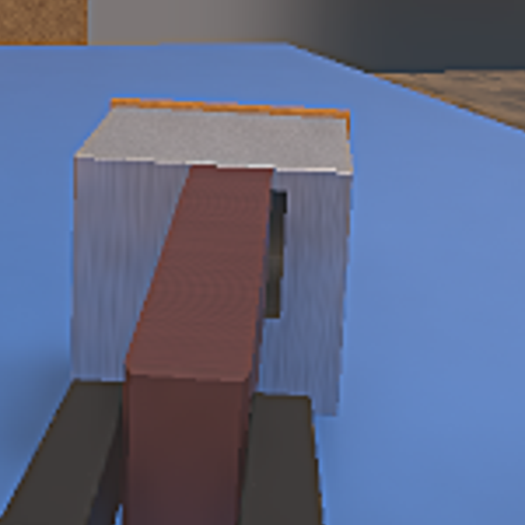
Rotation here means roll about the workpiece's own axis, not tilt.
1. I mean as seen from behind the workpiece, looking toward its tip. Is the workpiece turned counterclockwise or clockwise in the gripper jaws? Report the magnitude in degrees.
0°
